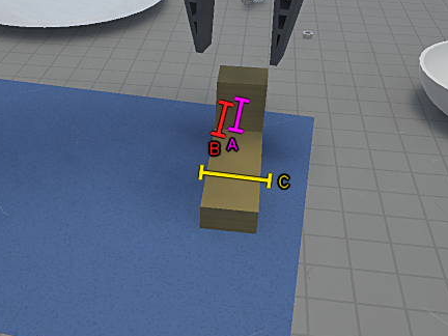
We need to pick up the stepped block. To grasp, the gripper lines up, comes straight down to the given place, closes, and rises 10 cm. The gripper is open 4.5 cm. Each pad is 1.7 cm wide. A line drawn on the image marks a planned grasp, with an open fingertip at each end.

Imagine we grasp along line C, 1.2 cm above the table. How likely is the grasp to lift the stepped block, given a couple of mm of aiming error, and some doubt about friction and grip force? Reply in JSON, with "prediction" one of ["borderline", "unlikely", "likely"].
{"prediction": "likely"}
